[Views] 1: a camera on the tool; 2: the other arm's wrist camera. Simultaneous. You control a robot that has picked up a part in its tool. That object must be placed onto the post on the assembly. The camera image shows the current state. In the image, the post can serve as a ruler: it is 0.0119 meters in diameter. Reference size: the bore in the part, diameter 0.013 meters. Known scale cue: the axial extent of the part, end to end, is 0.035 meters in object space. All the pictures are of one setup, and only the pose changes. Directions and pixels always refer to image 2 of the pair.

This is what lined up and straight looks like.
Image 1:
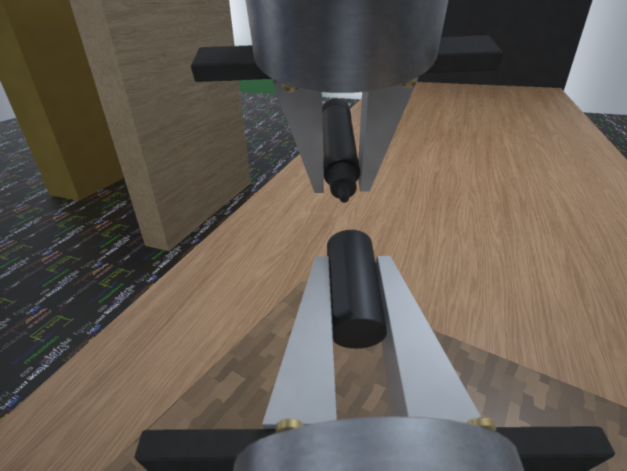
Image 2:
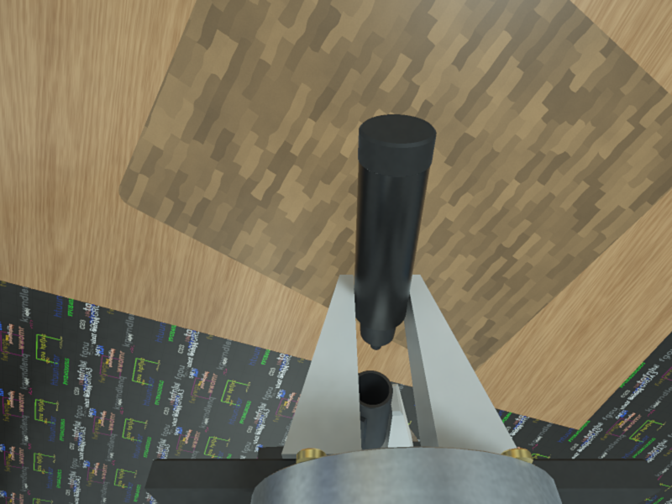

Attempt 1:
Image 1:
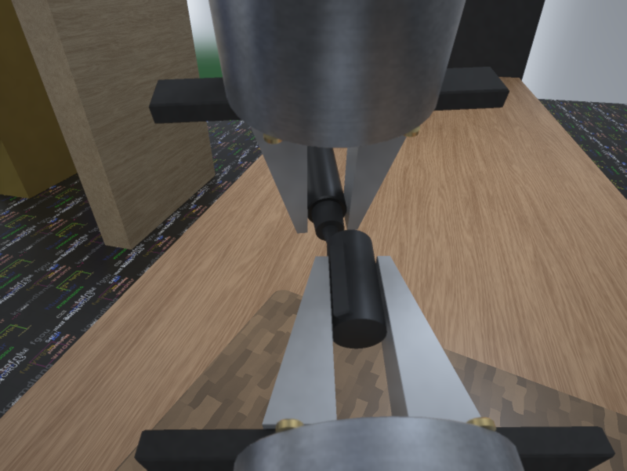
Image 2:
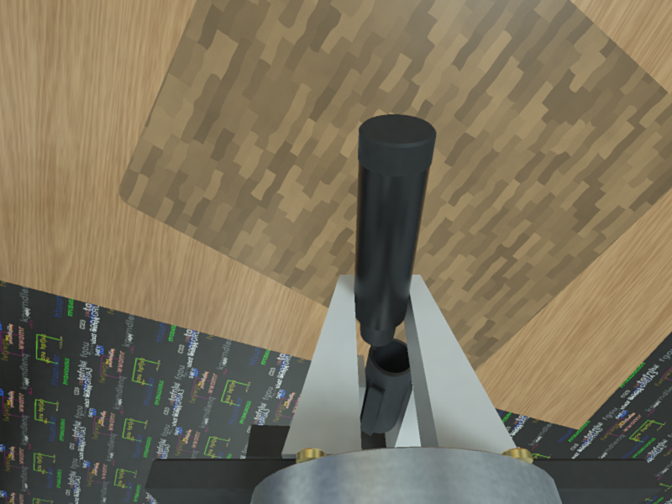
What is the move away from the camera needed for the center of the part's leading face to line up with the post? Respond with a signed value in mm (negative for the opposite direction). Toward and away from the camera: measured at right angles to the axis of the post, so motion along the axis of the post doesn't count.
1
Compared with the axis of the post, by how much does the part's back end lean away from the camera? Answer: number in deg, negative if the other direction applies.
-3

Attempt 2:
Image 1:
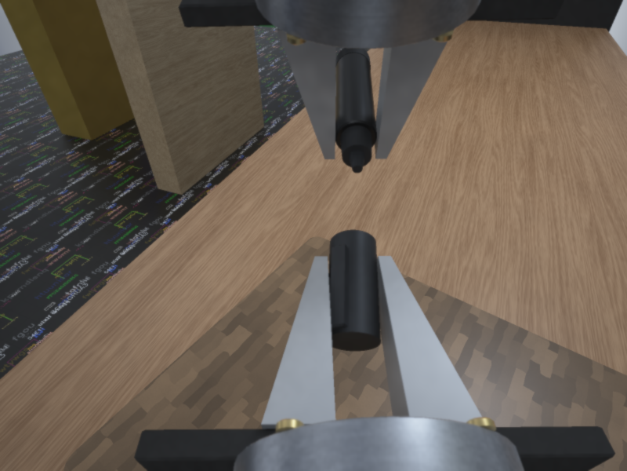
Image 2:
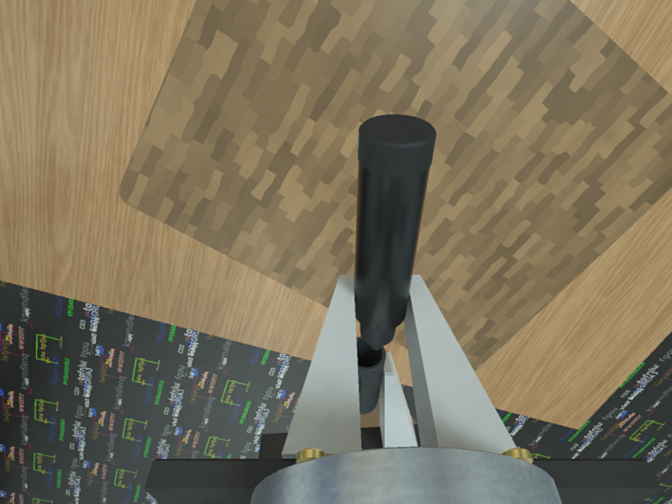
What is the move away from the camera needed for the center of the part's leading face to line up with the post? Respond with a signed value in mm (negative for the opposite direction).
-13
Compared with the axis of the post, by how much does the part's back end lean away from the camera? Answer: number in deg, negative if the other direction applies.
2

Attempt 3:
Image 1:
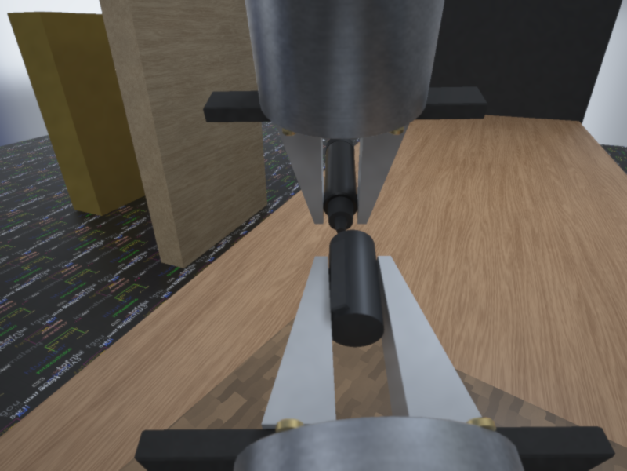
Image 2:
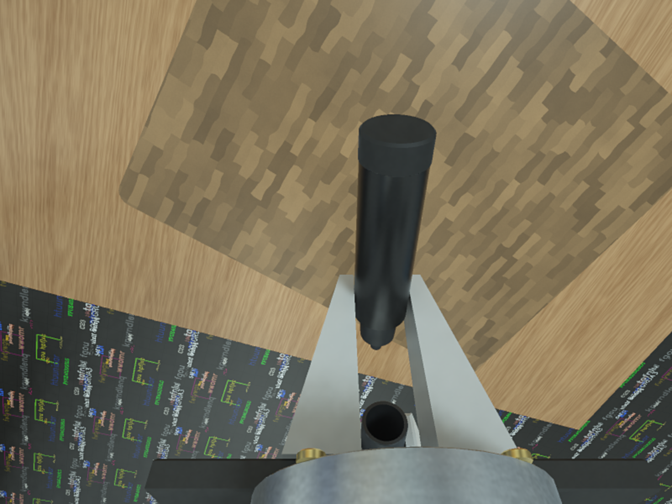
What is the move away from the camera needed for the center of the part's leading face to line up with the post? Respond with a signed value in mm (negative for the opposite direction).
13
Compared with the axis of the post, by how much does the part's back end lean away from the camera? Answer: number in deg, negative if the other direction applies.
0

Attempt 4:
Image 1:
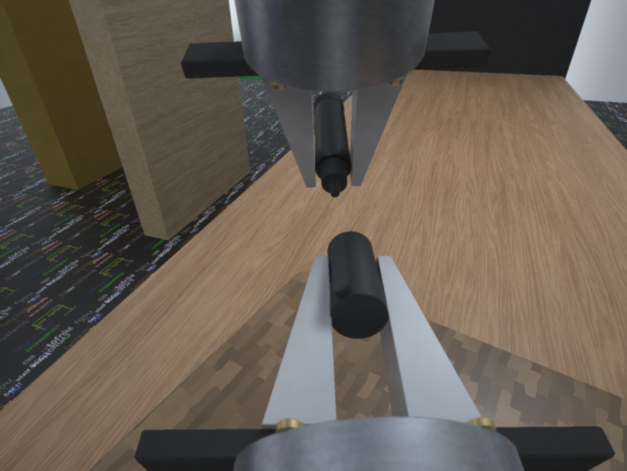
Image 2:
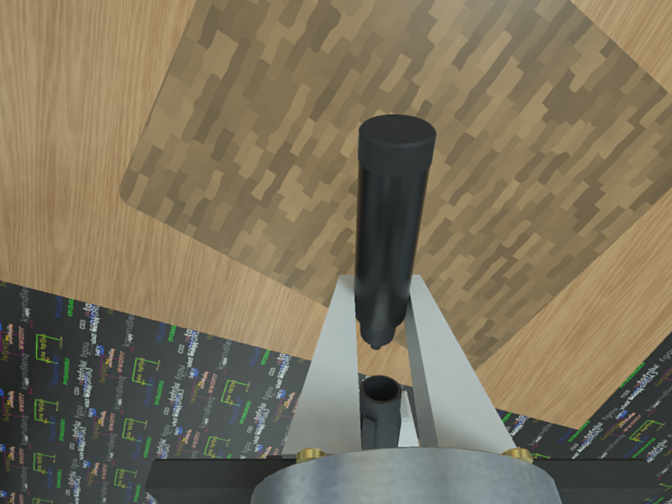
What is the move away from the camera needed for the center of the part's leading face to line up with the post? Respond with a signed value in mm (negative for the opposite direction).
-3
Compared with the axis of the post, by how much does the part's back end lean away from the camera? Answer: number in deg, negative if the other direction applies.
-17
